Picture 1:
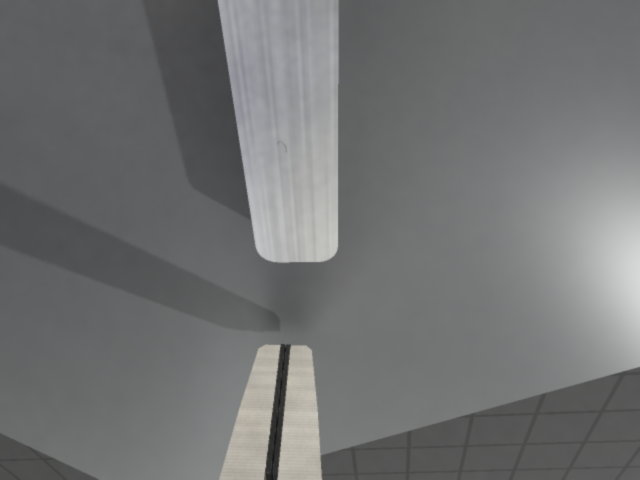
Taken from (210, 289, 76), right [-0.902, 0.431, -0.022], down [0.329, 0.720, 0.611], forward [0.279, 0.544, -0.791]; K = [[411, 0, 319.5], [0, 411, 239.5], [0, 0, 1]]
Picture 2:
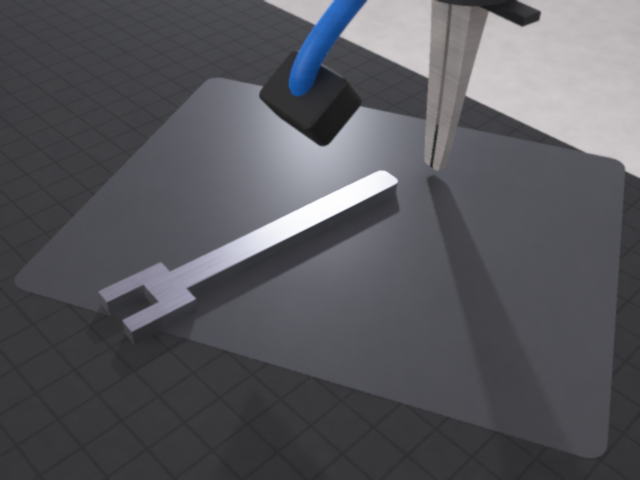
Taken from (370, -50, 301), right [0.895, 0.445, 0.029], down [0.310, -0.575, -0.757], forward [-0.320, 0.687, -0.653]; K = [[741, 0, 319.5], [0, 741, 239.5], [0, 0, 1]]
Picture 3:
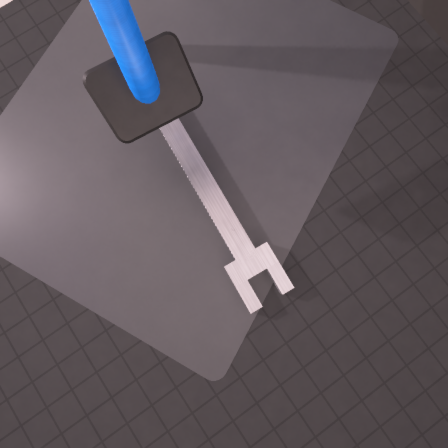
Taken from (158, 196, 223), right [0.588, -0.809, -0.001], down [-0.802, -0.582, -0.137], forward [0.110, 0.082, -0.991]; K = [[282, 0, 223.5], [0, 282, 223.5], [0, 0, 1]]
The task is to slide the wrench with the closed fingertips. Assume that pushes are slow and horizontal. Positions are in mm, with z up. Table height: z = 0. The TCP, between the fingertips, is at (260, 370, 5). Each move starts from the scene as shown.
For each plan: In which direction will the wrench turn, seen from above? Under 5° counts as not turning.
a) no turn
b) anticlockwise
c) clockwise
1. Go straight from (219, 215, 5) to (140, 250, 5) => c
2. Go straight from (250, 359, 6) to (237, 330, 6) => a
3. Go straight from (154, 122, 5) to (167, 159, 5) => a
